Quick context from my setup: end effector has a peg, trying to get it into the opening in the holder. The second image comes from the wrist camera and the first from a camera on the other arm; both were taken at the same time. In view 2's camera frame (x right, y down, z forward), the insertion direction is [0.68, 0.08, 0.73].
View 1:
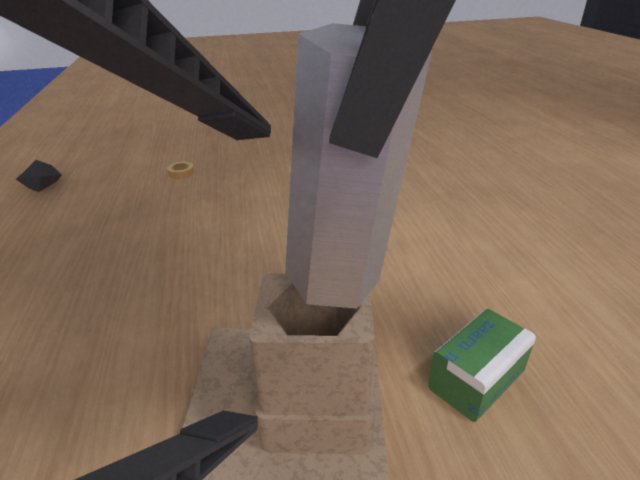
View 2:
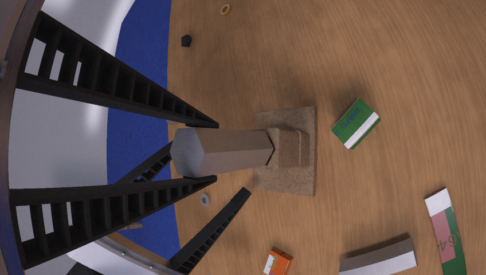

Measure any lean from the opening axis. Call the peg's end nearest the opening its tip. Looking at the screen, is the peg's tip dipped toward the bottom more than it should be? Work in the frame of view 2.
No

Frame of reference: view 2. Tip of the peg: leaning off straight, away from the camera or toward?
Away

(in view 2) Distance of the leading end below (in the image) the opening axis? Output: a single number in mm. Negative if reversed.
-0.4

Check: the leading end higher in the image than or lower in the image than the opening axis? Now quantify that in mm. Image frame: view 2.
0.4 mm higher

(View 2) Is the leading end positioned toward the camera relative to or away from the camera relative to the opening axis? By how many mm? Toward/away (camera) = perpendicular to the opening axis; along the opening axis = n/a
7.0 mm toward

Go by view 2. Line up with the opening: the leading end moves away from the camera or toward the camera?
away
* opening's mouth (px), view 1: (313, 305)
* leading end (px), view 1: (332, 276)
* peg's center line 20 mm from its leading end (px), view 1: (338, 231)
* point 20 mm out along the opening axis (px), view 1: (312, 261)
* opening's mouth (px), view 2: (259, 148)
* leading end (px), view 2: (256, 148)
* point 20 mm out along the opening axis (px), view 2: (246, 148)
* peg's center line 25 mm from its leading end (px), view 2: (240, 149)
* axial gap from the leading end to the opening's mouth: 13.4 mm
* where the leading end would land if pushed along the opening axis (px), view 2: (265, 148)
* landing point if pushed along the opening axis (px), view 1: (332, 305)
